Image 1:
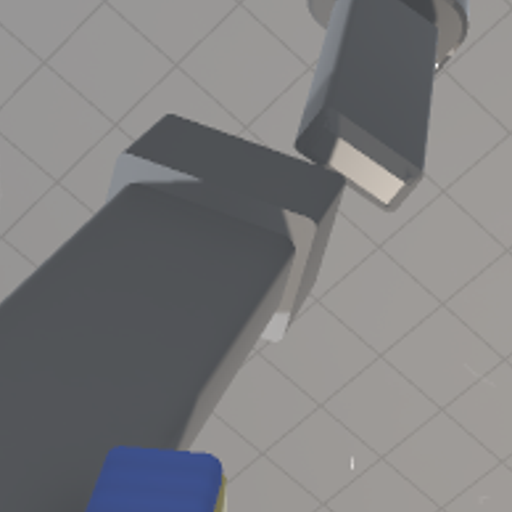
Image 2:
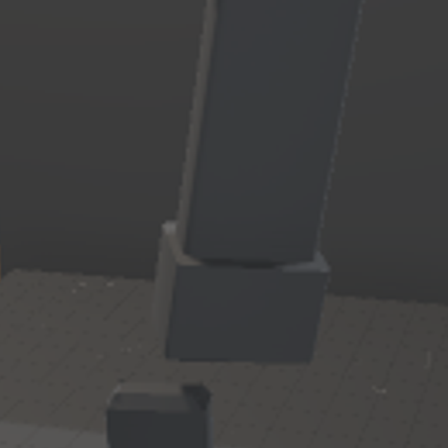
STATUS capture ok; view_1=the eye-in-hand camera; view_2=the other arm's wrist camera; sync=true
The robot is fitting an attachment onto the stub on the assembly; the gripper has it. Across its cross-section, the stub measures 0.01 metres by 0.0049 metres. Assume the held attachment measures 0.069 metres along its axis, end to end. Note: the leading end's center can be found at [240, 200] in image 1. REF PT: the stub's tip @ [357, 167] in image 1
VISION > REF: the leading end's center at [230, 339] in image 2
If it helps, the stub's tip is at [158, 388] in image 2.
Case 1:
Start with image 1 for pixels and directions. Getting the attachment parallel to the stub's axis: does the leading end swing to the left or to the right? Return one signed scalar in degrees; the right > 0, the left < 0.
-8
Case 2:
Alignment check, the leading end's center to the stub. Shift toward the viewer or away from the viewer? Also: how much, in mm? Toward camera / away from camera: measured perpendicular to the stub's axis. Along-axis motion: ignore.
Toward, 4 mm
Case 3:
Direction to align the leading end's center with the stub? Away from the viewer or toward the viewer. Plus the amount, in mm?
Toward, 4 mm
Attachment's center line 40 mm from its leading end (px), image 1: [40, 442]
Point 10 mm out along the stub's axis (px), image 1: [345, 228]
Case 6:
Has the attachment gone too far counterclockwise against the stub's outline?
Yes
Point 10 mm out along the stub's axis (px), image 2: [153, 294]
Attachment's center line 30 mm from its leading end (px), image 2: [275, 57]
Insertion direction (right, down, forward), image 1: [0.06, -0.41, 0.91]
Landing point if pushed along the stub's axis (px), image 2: [231, 361]
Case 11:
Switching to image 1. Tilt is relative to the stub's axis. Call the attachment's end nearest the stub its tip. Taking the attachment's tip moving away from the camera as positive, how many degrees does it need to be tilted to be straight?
-6°
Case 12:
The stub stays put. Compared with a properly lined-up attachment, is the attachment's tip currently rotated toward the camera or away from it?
The tip is rotated 6° away from the camera.
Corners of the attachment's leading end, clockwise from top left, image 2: [149, 313], [289, 318], [314, 365], [164, 362]
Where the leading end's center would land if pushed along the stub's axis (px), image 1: [244, 185]
